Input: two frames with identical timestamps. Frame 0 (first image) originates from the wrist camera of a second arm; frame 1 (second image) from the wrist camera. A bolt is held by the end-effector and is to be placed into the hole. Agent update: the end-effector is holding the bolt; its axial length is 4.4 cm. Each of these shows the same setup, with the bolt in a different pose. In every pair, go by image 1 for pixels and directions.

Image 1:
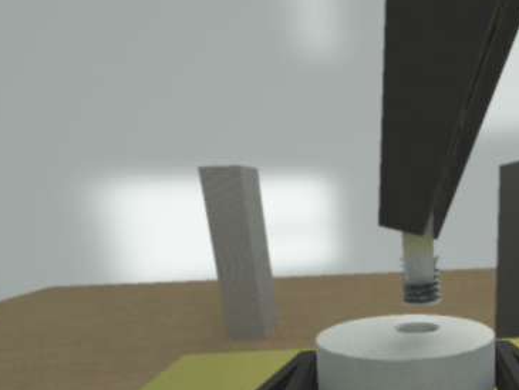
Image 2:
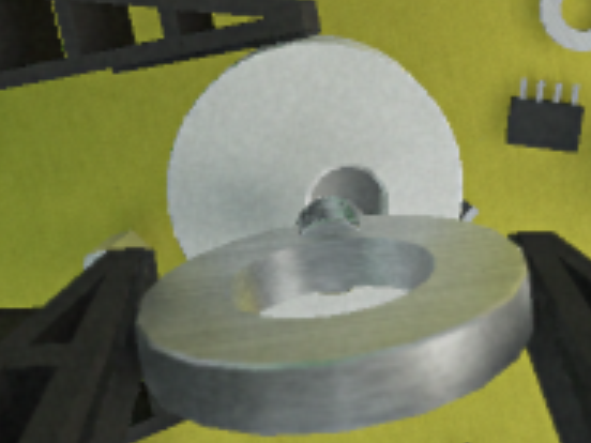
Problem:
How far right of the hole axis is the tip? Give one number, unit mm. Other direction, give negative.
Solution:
1.3

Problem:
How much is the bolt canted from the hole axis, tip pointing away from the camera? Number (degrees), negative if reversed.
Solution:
0

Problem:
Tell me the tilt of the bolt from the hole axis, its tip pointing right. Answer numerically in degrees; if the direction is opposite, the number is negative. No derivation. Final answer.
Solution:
1

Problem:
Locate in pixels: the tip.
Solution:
(421, 302)

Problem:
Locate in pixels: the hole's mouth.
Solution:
(416, 327)

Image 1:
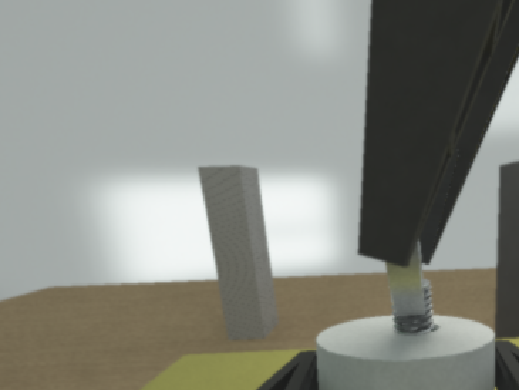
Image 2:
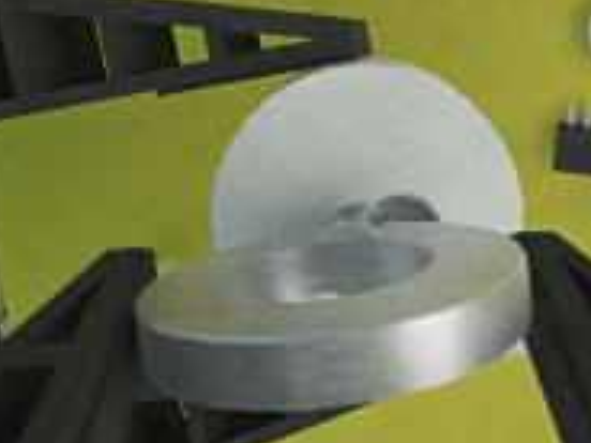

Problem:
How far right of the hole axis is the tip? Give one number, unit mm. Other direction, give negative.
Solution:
-0.6

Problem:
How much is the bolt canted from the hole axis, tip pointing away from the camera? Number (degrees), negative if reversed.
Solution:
7

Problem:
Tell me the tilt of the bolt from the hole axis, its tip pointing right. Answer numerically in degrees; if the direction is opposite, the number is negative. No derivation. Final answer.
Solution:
4

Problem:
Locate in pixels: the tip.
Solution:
(414, 328)

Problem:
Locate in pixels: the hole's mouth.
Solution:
(416, 327)

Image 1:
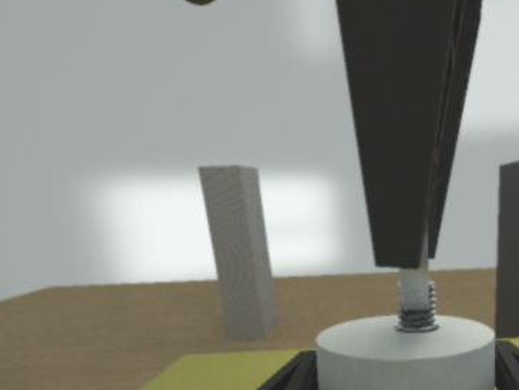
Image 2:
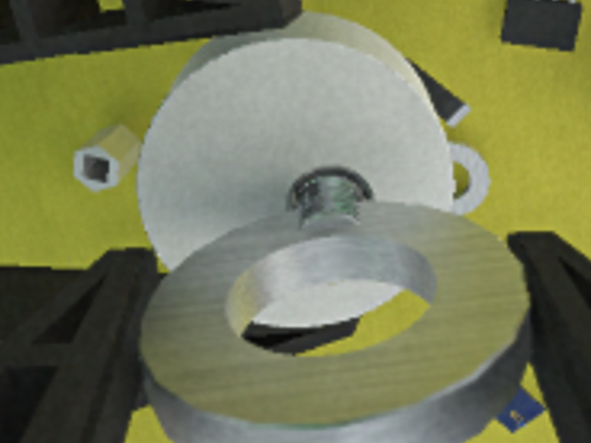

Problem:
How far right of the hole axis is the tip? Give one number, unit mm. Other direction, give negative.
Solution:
0.1

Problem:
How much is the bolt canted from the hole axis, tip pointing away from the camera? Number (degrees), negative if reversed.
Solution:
0

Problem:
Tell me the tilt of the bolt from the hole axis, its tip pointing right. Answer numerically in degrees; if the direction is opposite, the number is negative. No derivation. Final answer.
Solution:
0

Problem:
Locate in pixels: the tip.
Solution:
(416, 326)

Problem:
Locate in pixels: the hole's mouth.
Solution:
(416, 327)
